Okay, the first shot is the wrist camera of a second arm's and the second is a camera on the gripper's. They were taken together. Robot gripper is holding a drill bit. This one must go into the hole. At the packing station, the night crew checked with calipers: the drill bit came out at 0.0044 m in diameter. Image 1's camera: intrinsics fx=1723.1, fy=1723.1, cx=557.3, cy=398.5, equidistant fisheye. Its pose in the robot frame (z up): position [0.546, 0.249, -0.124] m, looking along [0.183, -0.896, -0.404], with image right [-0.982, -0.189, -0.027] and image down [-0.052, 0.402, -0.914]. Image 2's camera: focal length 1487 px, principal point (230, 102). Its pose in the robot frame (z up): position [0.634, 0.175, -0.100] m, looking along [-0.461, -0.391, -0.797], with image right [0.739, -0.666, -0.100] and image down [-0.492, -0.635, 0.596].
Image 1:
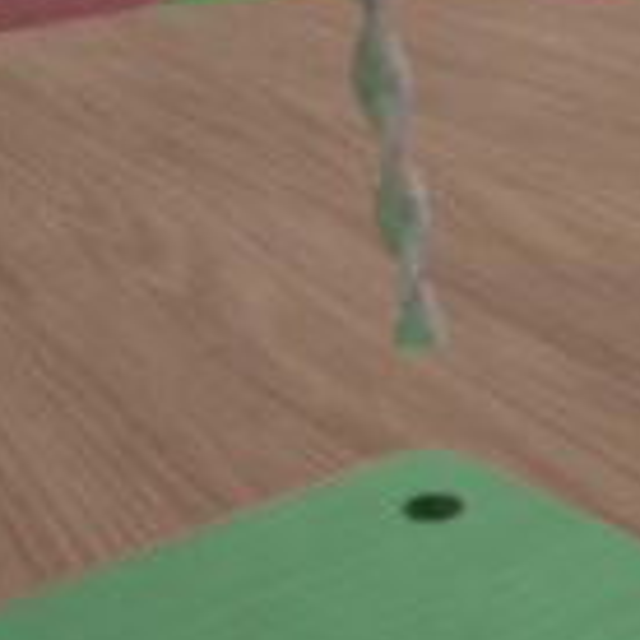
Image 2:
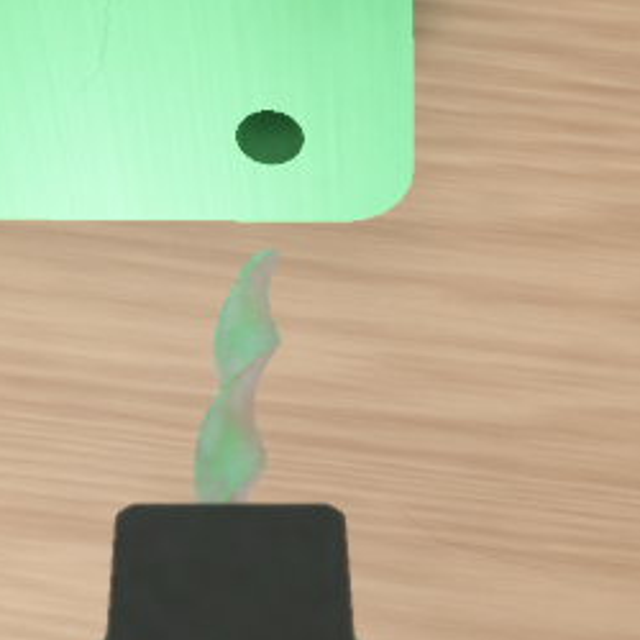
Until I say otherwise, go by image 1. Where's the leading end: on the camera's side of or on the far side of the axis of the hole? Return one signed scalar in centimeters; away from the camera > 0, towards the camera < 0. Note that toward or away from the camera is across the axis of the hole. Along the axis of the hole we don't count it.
0.0
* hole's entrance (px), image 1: (432, 507)
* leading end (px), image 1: (420, 342)
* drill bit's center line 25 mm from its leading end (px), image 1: (375, 44)
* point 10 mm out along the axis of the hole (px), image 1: (425, 398)
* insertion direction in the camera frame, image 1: [0.03, 0.91, 0.40]
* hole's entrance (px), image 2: (269, 137)
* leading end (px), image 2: (257, 269)
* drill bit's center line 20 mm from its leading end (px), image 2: (228, 479)
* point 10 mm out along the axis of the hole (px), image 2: (258, 223)
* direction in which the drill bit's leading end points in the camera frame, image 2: [0.10, -0.51, 0.85]
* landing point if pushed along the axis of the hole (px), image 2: (274, 138)
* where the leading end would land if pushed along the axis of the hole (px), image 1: (431, 506)
